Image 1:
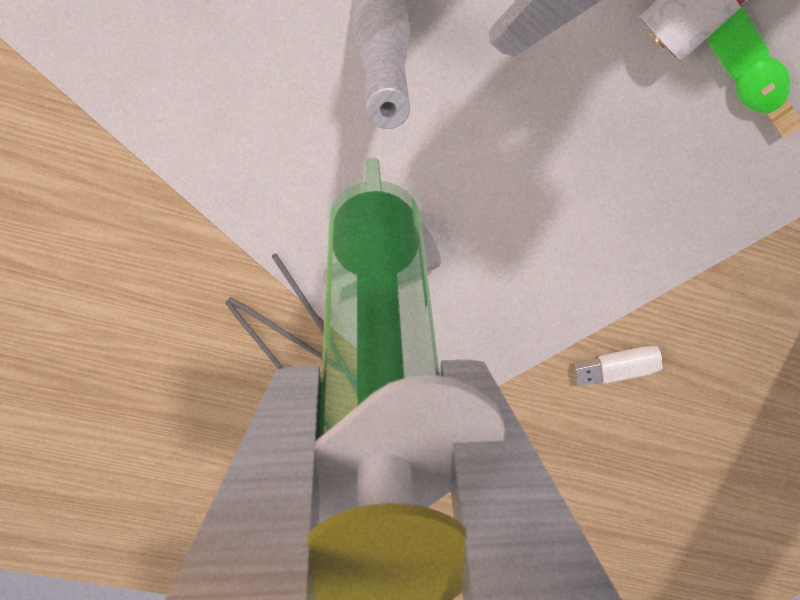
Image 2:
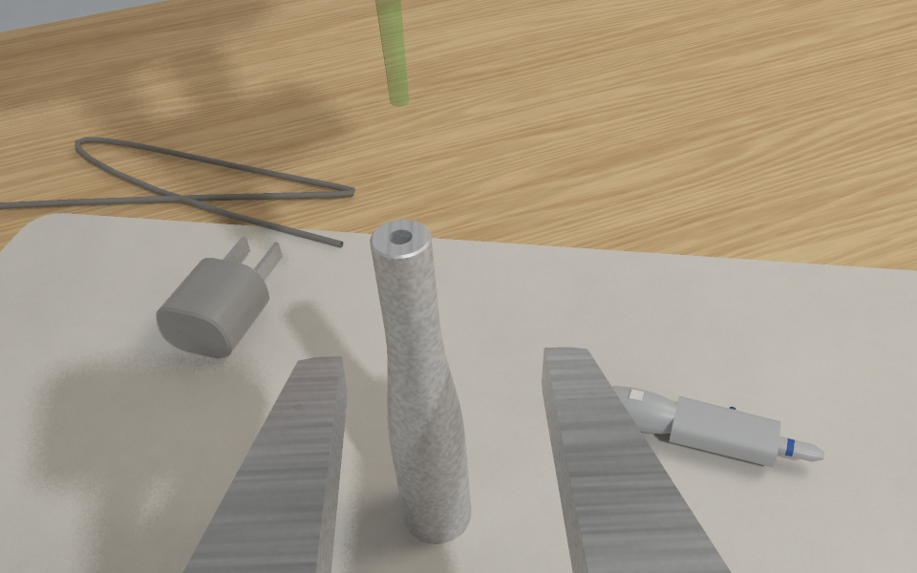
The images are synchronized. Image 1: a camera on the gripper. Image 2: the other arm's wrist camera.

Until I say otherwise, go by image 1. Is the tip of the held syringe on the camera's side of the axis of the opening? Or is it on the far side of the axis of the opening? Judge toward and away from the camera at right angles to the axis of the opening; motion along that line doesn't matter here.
far side
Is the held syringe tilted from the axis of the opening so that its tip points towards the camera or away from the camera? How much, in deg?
0°
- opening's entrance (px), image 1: (388, 109)
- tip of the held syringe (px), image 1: (372, 163)
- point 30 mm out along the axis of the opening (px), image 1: (393, 169)
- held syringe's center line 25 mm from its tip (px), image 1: (374, 223)
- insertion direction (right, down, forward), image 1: [-0.04, -0.62, 0.78]
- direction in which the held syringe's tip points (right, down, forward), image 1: [-0.04, -0.62, 0.78]
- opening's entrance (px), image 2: (400, 236)
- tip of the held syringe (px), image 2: (399, 101)
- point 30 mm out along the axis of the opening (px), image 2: (379, 82)
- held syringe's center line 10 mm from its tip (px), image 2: (392, 42)
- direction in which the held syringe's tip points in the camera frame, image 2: [0.05, 0.74, 0.67]
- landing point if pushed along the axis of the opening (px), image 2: (413, 222)
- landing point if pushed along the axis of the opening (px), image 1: (370, 115)
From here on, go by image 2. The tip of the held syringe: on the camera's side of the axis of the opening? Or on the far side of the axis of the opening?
far side
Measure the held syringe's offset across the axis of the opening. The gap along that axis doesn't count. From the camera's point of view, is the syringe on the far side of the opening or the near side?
The far side
